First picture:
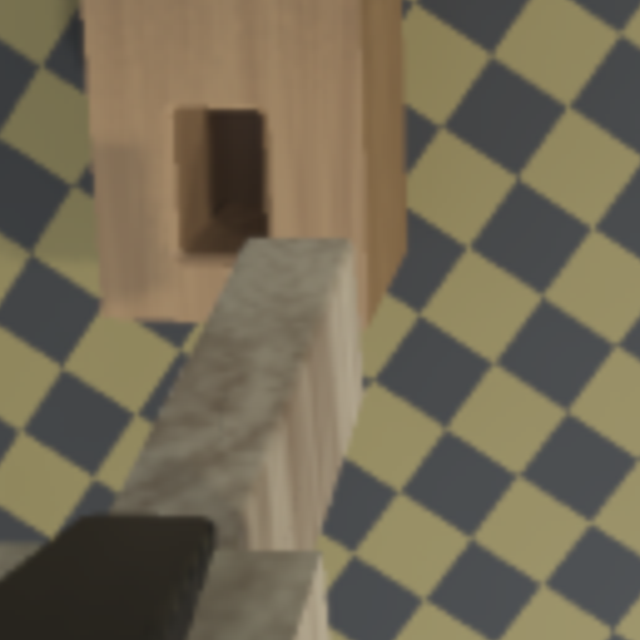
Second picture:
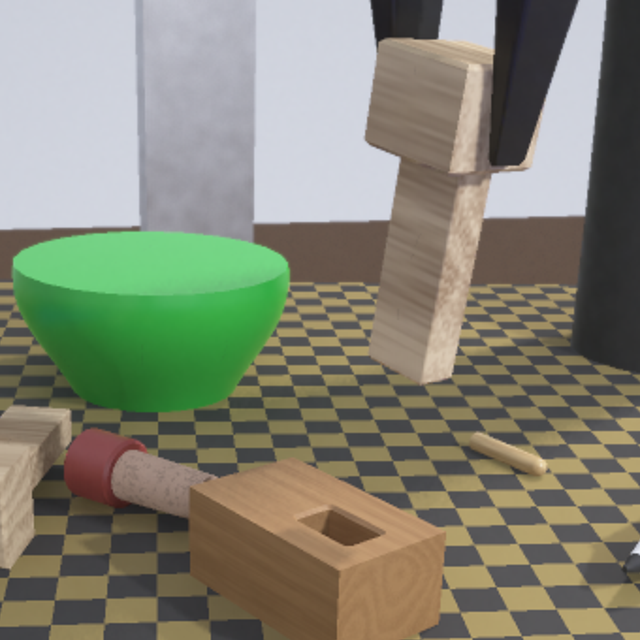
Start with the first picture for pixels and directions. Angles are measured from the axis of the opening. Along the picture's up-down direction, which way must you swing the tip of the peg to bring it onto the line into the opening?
Downward
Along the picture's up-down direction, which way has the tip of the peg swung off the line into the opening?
Upward
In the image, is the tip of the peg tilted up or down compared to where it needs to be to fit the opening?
up
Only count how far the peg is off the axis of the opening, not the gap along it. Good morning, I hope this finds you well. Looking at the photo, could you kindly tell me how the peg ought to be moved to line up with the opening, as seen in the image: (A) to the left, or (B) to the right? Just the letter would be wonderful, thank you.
A
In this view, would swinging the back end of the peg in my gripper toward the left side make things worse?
No
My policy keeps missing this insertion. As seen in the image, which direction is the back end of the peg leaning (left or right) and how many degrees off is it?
Right, 2 degrees
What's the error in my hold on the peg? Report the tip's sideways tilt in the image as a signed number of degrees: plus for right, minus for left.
-2°
